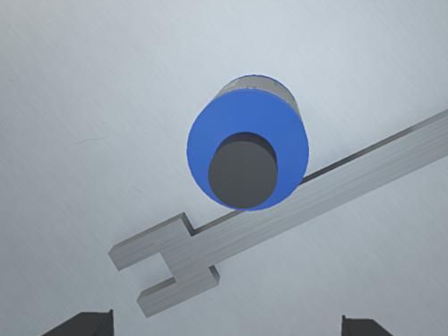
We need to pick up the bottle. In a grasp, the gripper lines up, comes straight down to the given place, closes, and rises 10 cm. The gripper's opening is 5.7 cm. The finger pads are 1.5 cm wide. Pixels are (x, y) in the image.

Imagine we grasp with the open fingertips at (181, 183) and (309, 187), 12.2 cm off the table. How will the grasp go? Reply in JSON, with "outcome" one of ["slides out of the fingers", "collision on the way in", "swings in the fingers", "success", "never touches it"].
{"outcome": "success"}
